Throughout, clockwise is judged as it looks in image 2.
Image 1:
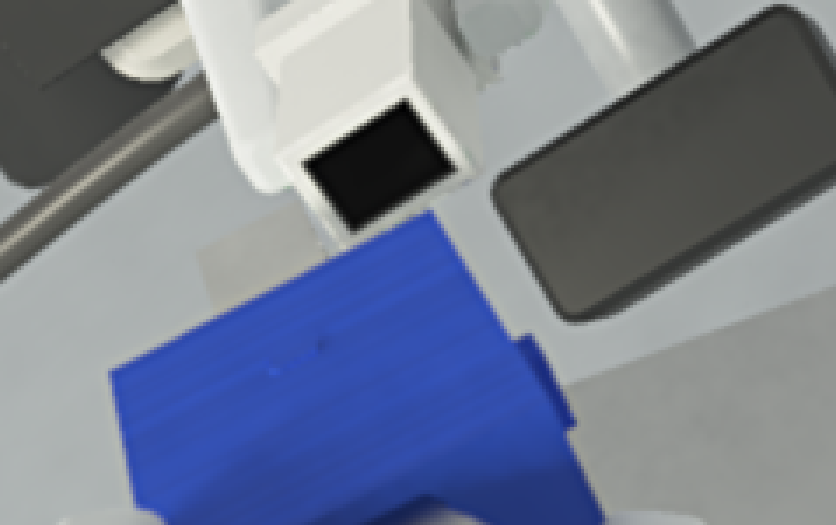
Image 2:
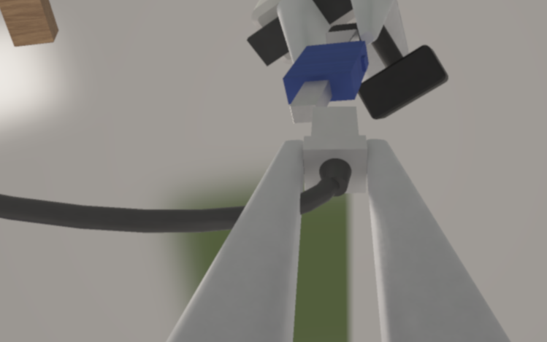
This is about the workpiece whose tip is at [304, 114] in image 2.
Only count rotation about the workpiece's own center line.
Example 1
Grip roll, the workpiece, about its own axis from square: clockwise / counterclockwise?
Clockwise

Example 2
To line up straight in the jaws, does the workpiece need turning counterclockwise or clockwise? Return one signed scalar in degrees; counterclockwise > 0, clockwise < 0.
+25.1

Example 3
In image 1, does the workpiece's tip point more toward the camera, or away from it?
Away
